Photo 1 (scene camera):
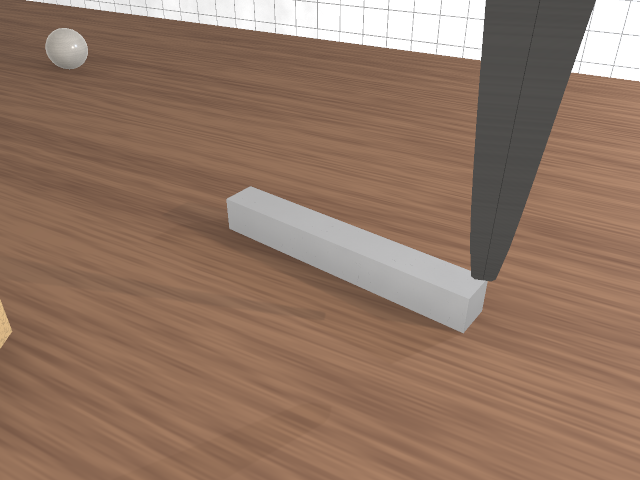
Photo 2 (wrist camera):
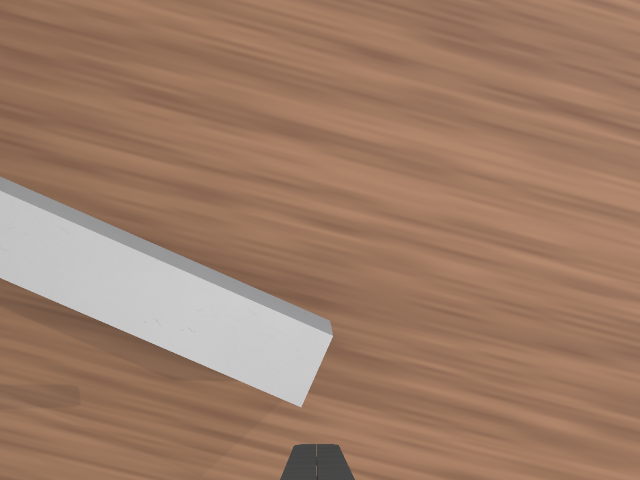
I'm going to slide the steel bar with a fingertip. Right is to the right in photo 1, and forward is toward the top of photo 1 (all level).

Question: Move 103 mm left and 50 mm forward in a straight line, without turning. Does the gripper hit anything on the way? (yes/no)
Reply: no
